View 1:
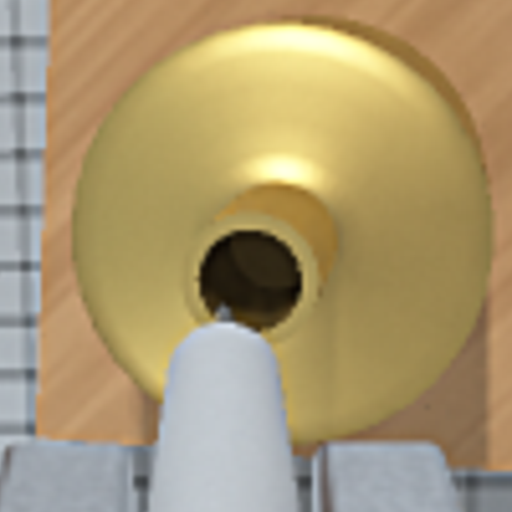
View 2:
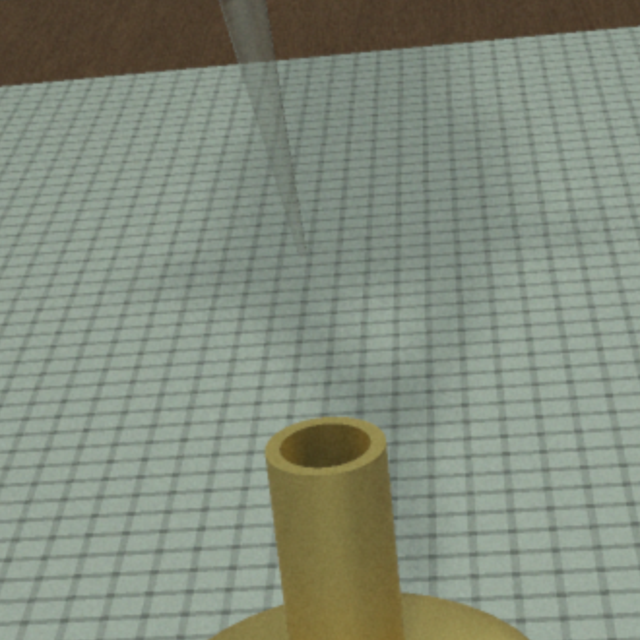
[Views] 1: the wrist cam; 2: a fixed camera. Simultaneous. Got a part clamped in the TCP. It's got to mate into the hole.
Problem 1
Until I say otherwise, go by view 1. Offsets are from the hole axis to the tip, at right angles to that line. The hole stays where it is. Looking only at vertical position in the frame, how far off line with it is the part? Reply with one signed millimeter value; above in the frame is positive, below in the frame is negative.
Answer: +0.8 mm

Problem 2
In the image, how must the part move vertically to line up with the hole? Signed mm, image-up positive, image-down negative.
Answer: -0.8 mm

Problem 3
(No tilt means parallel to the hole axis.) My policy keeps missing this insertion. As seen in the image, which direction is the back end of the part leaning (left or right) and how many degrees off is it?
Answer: Right, 6.5 degrees

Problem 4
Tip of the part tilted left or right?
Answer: Left

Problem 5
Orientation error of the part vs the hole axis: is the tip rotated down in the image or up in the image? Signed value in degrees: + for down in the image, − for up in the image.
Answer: -0.1
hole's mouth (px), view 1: (250, 281)
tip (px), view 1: (223, 311)
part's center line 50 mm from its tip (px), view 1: (223, 420)
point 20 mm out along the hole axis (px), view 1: (229, 309)
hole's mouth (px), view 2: (325, 445)
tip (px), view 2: (303, 255)
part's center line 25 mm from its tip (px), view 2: (255, 53)
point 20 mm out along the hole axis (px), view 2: (308, 298)
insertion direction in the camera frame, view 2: [0.13, 0.89, 0.44]
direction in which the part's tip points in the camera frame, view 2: [0.24, 0.88, 0.42]
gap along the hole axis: 25.9 mm
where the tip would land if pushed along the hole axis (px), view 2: (324, 448)
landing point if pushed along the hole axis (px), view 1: (250, 274)

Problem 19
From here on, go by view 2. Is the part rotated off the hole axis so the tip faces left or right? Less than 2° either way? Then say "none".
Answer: right

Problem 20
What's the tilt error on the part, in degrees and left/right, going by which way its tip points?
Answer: 6.4° right
